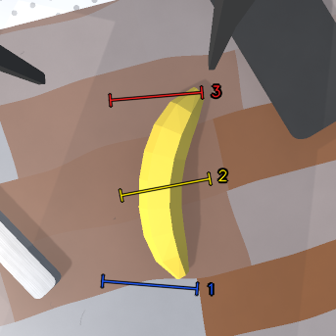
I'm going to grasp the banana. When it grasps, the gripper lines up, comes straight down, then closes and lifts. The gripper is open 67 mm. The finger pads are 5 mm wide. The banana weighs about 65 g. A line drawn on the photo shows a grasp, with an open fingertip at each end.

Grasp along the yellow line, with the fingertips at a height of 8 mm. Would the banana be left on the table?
No.
